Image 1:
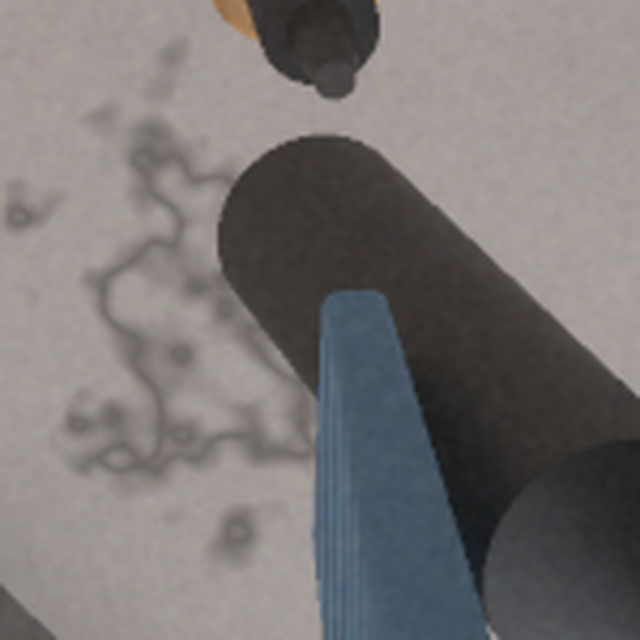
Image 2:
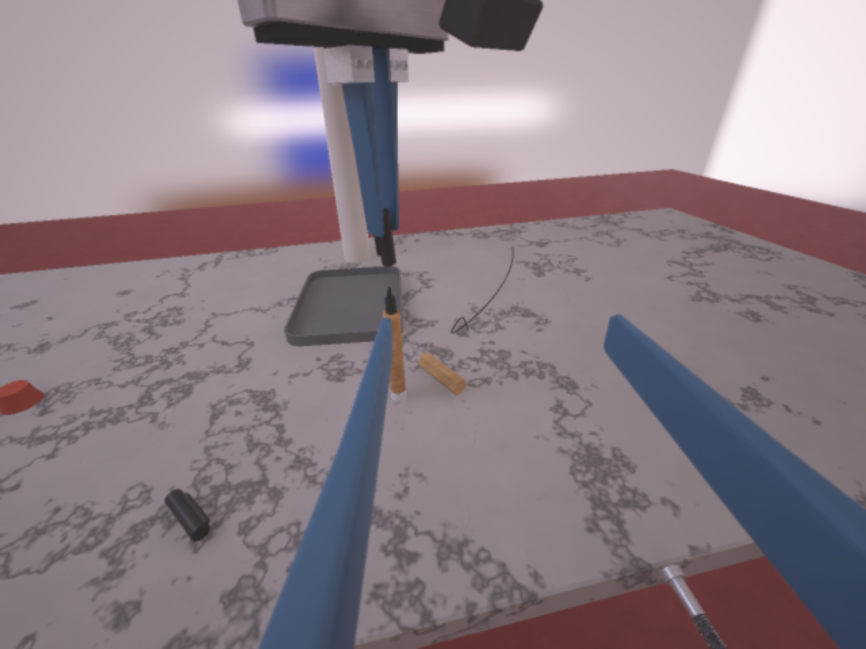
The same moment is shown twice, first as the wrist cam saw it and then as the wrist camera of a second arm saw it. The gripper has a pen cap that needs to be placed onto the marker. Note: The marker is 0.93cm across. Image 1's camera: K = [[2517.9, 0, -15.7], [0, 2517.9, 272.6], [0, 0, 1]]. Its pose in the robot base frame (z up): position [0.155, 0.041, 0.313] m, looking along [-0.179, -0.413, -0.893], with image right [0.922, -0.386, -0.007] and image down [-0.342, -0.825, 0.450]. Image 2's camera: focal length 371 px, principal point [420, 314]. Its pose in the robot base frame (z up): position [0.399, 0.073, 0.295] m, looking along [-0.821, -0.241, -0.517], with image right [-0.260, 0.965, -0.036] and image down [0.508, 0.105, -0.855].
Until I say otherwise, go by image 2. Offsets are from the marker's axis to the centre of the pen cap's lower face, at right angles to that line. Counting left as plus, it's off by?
-2 mm
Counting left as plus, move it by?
2 mm
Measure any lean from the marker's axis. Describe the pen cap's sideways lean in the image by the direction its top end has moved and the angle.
Left, 3°
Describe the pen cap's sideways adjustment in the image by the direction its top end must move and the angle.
Right, 3°
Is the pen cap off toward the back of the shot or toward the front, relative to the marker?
Toward the back
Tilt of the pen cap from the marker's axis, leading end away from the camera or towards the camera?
Away
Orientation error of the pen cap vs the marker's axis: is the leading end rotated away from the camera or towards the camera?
Away
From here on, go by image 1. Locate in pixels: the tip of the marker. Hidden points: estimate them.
[335, 80]
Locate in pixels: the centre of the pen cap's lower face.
[312, 228]
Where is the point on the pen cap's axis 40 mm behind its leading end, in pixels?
[584, 530]
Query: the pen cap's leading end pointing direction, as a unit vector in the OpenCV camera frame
[-0.18, -0.35, 0.92]
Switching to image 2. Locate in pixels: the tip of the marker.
[389, 287]
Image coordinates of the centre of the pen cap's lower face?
[389, 262]
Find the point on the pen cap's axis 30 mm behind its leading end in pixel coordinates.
[383, 228]
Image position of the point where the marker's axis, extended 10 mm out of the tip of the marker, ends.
[388, 276]
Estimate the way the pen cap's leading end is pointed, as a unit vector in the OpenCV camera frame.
[0.07, 0.73, 0.68]
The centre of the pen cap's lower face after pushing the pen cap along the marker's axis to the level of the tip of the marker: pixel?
[391, 285]
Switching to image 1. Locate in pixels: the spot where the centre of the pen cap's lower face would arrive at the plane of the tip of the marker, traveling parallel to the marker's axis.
[279, 96]
